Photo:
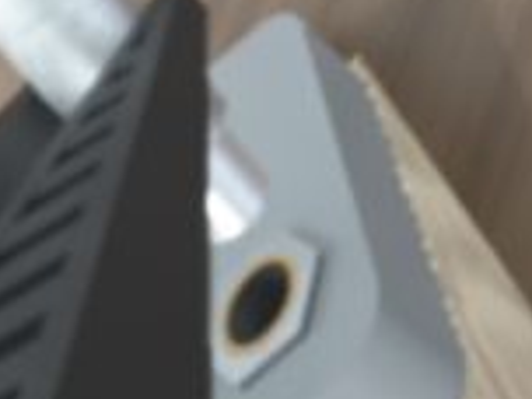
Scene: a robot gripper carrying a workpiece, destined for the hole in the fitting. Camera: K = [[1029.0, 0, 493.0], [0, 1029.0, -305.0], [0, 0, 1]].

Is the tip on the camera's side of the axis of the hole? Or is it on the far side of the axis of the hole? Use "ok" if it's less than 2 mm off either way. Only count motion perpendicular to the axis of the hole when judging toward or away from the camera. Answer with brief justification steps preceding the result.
Tip at (244, 214), hole at (258, 302)
Gap along the axis ≈ 15.8 mm
Pushed straight in, it lands at (316, 272)
Its miss has a component of 32.0 px towards the camera
Scale that way ≈ 4.45 px/mm
Offset = 32.0 / 4.45 = 7.2 mm
=> camera's side
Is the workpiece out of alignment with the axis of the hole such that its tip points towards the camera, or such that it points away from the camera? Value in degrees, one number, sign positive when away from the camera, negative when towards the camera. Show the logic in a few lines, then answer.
If it were straight, the workpiece would be seen about 55° from end-on
It's seen about 64° from end-on
Its rear end leans 64 - 55 = 9° away from the camera, so its tip points towards the camera
=> -9
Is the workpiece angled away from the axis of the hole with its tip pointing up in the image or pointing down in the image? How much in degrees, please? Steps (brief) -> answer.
Tip at (244, 214)
30 mm back along its center line: (100, 55)
If it were straight, that would be at (86, 88)
The difference has a component of 35.6 px up in the image
At about 9.03 px/mm, that's 35.6 / 9.03 = 3.9 mm
Its rear end leans asin(3.9 / 30) = 7° that way, so its tip points down in the image
=> 7 degrees down
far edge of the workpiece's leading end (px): (233, 208)
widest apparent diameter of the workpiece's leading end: 64 px
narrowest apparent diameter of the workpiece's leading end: 25 px
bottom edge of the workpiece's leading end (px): (222, 239)
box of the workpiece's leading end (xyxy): [220, 190, 267, 240]
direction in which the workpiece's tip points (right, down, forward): [0.56, 0.80, 0.23]
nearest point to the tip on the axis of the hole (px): (184, 246)
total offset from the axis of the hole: 10.2 mm
